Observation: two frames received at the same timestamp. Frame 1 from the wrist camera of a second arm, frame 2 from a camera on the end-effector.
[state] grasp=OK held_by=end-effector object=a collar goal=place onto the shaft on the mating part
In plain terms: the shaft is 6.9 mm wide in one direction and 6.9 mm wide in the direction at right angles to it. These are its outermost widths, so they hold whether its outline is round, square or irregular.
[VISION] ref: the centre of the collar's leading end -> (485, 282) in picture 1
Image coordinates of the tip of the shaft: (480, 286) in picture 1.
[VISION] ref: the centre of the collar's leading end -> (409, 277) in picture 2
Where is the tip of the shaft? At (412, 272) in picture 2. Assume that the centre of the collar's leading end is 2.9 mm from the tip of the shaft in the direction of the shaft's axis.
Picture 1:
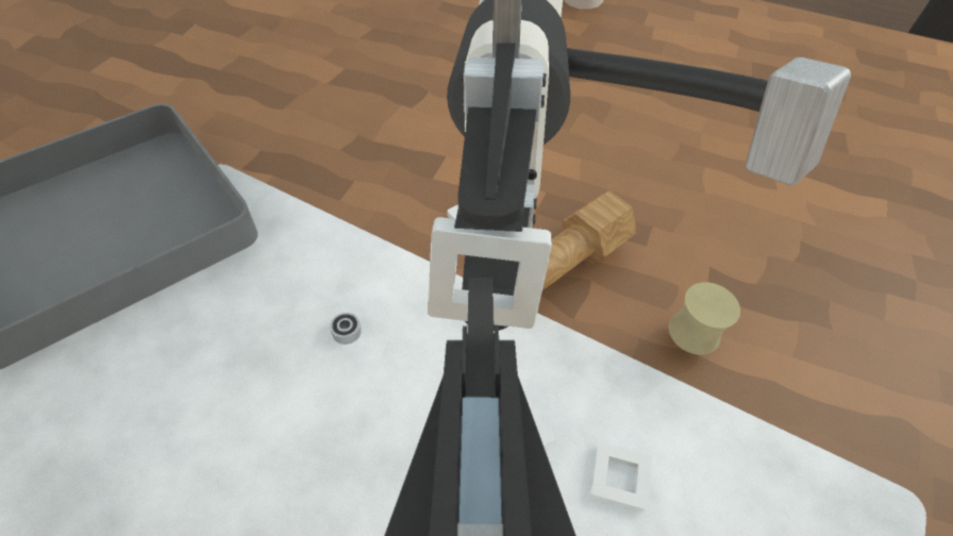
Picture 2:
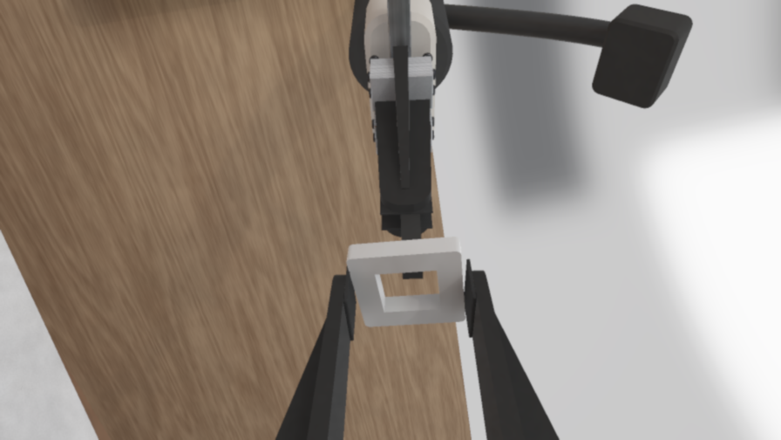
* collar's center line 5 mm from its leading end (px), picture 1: (486, 272)
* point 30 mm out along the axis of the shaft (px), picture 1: (480, 224)
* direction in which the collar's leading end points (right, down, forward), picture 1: [-0.07, 0.62, -0.78]
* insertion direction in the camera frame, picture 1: [-0.01, 0.65, -0.76]
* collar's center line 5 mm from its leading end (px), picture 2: (409, 289)
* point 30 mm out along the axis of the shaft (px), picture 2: (416, 356)
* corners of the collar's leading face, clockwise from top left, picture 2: (347, 244), (459, 235), (464, 306), (367, 311)
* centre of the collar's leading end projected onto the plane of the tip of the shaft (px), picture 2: (409, 269)
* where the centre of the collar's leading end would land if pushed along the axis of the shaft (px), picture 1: (485, 289)
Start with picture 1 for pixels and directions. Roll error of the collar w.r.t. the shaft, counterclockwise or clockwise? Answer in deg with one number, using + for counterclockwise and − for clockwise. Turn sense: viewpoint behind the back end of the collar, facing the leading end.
5
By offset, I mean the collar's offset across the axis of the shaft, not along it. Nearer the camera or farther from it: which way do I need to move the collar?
Nearer the camera.
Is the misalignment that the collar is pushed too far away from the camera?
Yes
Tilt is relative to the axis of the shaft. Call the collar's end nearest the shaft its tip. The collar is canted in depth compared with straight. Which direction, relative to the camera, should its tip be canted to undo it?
Away from the camera
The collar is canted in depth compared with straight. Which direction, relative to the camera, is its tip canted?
Toward the camera
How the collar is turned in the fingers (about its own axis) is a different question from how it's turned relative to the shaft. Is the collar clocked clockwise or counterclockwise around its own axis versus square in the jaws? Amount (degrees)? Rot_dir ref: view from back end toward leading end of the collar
counterclockwise, 5°
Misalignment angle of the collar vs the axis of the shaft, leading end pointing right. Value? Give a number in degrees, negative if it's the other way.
-4
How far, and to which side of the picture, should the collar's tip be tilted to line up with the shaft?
4° to the right
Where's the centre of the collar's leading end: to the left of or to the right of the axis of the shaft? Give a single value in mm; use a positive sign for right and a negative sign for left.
1.5
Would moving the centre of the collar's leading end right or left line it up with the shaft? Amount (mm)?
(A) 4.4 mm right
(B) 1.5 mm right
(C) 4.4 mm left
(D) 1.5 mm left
D
